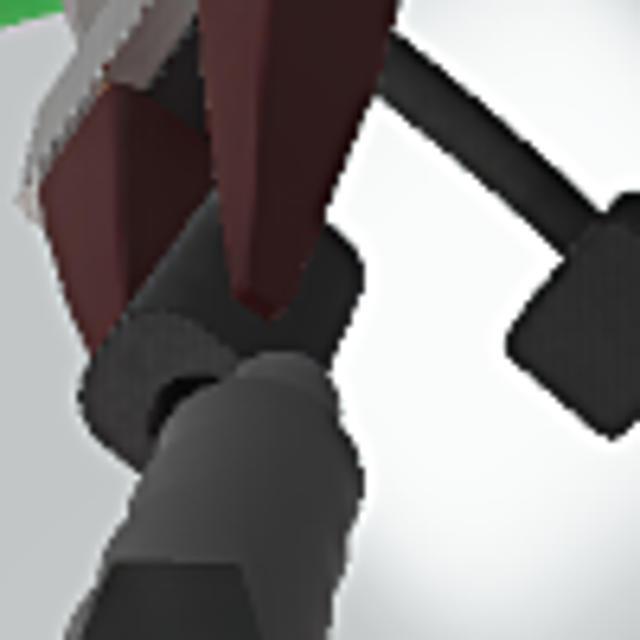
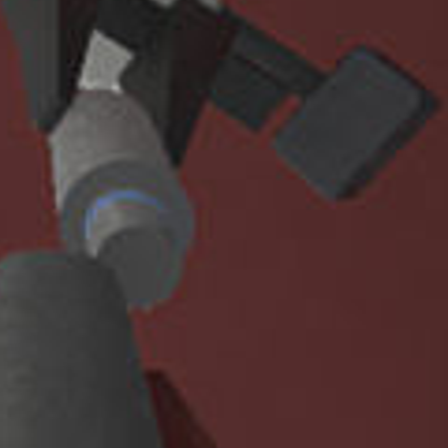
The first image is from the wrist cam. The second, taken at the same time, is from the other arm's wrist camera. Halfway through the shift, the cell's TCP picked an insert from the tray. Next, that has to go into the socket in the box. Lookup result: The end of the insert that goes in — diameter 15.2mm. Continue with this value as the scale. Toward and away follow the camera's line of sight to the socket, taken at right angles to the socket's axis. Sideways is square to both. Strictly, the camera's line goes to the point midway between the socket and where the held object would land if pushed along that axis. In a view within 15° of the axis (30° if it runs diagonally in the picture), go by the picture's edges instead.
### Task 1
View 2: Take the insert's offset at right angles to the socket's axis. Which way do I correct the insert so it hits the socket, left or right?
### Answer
left

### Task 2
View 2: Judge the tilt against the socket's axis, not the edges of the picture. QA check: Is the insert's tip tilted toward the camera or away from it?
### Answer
The tip is tilted 2° away from the camera.

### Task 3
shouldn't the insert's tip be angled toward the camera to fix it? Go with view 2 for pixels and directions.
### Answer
yes

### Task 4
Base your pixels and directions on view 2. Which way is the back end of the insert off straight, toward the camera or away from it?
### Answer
Toward the camera, by 2°.

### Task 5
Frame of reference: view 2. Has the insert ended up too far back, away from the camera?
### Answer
No

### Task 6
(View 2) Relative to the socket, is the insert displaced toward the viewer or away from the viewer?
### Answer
Toward the viewer

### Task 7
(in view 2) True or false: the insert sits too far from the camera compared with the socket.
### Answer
False
